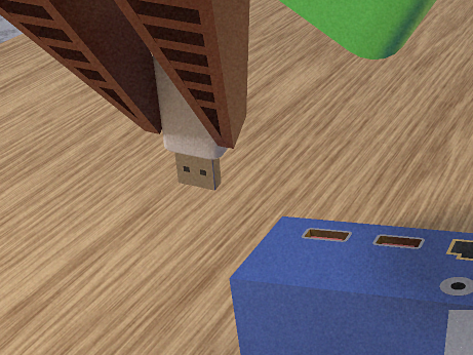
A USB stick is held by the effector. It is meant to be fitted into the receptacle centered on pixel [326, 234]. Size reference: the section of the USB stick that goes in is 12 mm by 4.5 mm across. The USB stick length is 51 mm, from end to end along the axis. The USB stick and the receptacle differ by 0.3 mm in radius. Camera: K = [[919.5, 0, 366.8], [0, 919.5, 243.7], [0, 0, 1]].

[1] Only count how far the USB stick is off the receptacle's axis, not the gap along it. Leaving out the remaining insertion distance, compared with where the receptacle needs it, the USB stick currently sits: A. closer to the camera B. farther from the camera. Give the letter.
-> B

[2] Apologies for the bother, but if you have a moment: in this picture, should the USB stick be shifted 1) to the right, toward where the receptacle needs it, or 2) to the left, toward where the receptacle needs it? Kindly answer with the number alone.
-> 1

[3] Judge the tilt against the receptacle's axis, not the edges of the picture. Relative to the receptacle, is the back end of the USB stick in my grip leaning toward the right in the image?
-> Yes

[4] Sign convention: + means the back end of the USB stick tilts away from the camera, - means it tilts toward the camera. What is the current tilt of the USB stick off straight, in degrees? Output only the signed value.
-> -11
